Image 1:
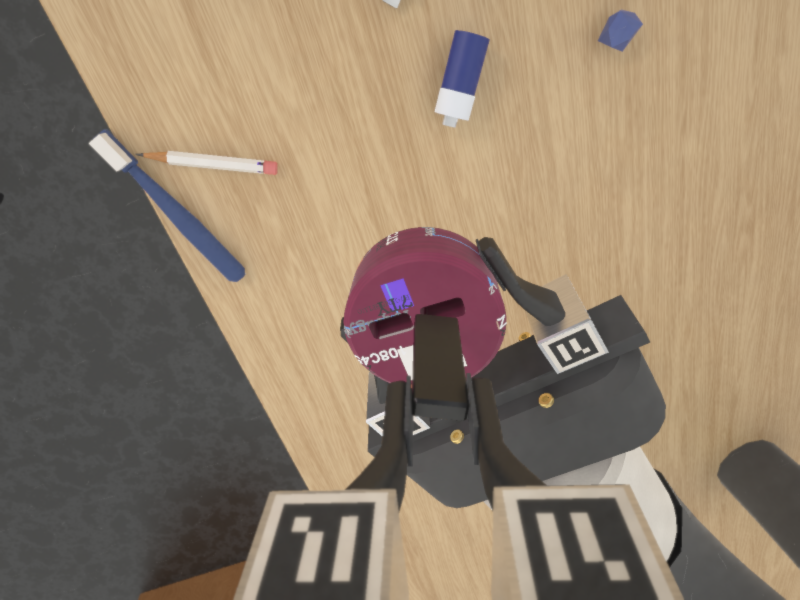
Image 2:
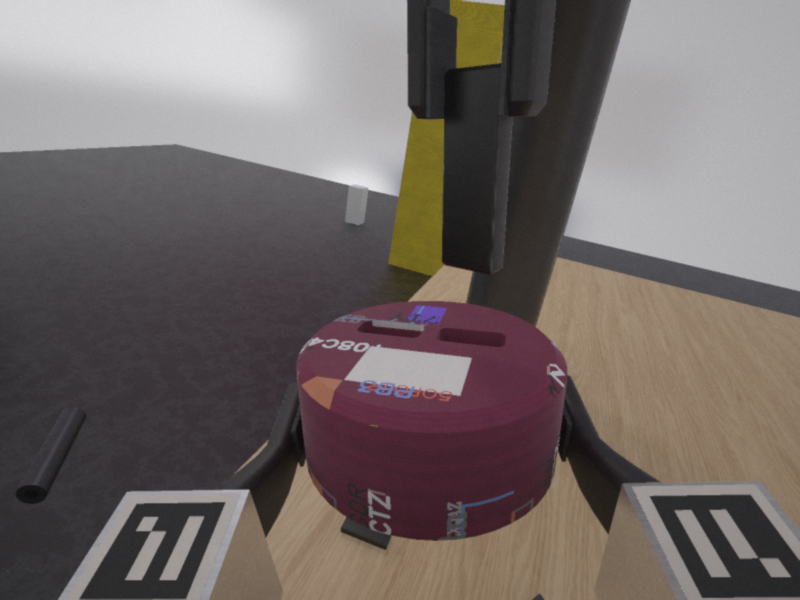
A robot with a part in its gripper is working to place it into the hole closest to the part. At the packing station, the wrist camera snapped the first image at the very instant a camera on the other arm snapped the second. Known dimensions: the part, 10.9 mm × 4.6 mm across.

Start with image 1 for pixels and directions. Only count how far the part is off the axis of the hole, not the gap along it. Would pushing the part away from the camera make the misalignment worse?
No
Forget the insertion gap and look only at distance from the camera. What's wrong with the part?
Too close to the camera.
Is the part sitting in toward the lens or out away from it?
in
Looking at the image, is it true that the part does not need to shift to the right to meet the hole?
No
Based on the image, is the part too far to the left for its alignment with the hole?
Yes
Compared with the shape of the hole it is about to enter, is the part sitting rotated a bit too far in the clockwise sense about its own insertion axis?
Yes
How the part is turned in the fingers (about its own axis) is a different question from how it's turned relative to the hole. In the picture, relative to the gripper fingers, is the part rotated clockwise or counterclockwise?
It's rotated clockwise.
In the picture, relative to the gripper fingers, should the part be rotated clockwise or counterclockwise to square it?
It should be rotated counterclockwise.
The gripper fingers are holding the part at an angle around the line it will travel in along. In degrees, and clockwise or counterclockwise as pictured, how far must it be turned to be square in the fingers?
10 degrees, counterclockwise
